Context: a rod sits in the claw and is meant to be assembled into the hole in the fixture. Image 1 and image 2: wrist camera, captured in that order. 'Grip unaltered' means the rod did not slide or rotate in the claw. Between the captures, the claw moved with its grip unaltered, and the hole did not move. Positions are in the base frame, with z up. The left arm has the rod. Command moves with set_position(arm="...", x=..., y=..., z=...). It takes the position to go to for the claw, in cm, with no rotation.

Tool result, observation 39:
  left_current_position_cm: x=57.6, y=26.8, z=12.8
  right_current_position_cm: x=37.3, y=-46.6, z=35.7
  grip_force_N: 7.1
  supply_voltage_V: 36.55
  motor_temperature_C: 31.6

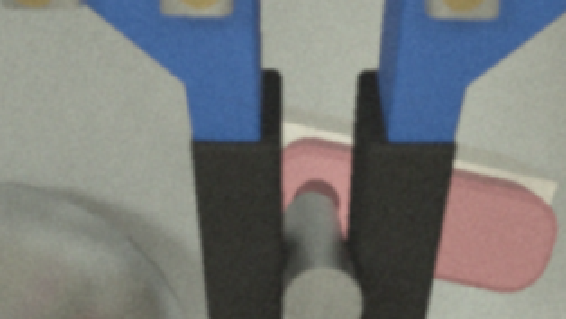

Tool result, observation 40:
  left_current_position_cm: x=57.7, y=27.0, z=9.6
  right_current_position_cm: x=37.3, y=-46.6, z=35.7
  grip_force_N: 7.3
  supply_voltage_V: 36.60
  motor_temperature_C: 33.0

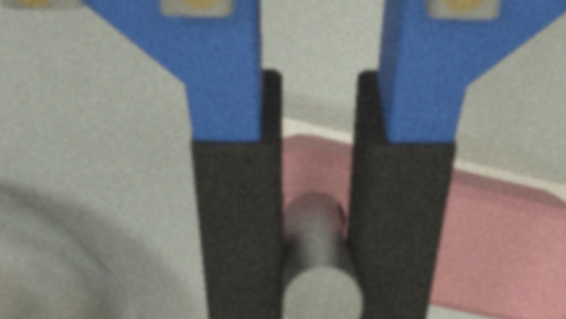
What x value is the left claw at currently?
57.7 cm
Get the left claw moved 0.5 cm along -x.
set_position(arm="left", x=57.2, y=27.0, z=9.6)
